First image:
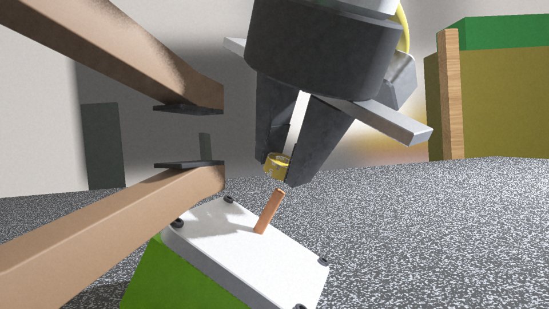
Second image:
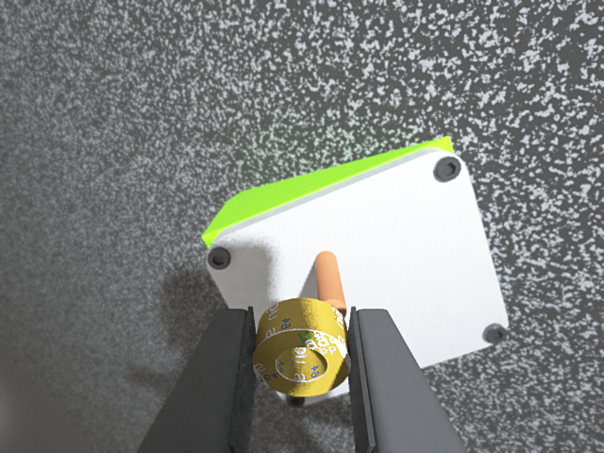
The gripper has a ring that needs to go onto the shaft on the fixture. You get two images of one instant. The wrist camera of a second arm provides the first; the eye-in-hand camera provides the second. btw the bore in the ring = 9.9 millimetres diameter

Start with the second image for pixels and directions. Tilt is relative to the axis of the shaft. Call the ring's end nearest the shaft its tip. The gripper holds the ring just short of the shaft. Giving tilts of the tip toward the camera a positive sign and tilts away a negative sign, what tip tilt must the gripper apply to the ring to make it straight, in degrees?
-11°

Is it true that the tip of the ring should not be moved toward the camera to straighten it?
Yes

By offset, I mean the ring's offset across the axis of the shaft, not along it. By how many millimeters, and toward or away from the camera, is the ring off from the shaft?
1 mm toward the camera.

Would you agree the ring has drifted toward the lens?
Yes

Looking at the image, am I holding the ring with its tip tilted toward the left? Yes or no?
No

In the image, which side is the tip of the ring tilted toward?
Right

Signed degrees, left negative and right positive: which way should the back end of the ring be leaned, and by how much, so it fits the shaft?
+2°

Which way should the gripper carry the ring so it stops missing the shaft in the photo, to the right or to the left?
It should carry it to the right.

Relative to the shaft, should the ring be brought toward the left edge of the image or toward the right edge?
It should be brought toward the right edge.
